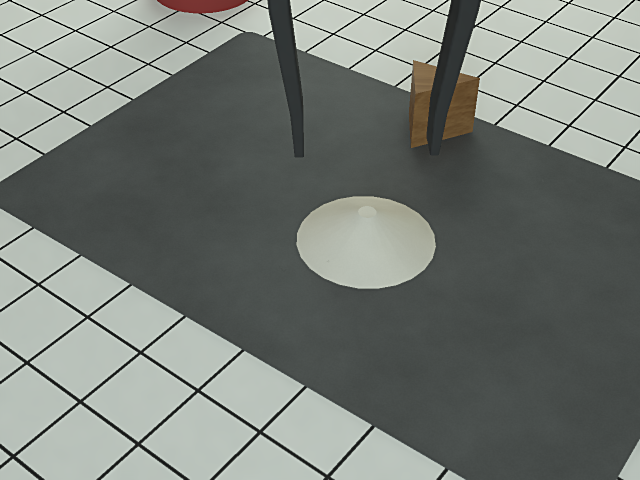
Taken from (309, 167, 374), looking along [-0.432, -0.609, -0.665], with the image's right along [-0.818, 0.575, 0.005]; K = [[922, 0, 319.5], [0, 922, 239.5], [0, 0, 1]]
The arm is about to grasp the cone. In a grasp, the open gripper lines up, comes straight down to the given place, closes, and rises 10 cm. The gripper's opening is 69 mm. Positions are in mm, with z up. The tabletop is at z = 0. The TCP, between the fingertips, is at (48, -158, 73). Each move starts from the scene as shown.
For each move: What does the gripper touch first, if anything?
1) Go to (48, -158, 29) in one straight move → Nothing
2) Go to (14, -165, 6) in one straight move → The cone
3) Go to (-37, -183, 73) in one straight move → Nothing
